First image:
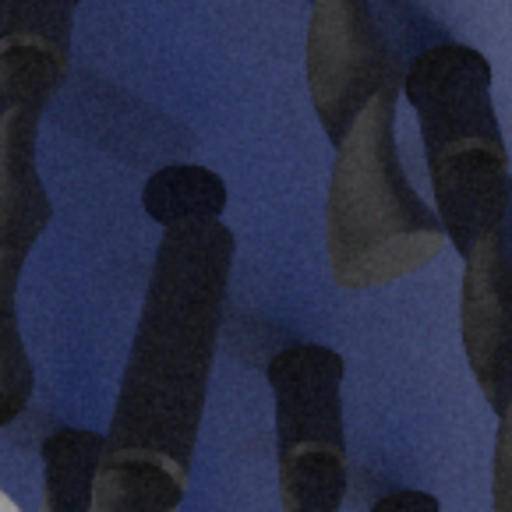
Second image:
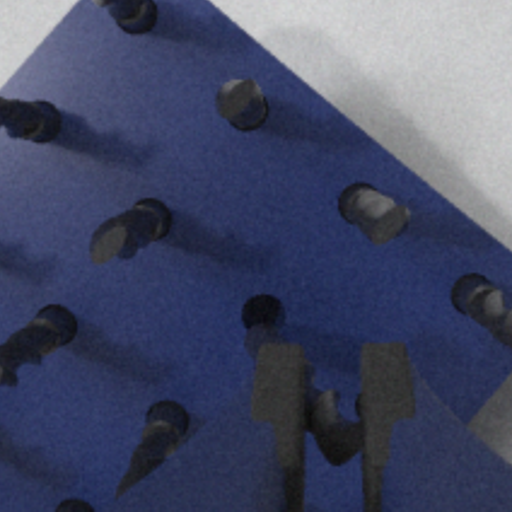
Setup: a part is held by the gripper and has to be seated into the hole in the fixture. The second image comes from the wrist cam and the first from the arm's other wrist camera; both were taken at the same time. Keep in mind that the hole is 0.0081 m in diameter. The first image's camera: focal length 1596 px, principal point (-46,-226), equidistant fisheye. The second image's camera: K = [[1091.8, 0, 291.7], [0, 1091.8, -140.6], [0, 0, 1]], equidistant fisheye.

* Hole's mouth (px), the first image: (184,197)
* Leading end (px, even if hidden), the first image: (199,240)
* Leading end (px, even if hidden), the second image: (262,341)
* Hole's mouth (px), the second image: (263,315)
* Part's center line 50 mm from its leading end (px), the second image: (320,409)
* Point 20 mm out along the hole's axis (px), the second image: (262,334)
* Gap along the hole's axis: 9.6 mm
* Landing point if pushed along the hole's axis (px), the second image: (263,332)
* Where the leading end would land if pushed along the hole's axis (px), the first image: (198,172)
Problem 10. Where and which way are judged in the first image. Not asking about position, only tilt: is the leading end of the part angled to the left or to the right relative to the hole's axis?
Right
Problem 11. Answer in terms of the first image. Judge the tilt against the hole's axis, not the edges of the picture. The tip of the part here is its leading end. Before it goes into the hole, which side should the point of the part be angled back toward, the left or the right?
It should be angled back toward the left.
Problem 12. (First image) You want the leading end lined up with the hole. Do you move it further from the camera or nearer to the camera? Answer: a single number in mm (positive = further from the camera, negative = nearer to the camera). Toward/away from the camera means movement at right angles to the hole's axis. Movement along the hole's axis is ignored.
2.9
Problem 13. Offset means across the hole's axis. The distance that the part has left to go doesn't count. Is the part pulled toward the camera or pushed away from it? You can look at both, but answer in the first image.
pulled
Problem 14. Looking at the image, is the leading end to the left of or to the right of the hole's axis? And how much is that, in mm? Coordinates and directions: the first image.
Right, 1.3 mm
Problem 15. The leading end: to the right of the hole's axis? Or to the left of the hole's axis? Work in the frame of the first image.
Right
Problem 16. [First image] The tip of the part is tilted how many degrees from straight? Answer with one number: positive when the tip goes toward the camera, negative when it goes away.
-3.3°
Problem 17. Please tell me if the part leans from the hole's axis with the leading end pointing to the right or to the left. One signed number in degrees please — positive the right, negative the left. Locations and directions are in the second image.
-8.9
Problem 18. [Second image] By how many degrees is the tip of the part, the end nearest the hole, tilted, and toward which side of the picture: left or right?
8.9° to the left
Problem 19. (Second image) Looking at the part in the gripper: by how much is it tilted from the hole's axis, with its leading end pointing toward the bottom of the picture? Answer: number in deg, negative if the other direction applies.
0.1
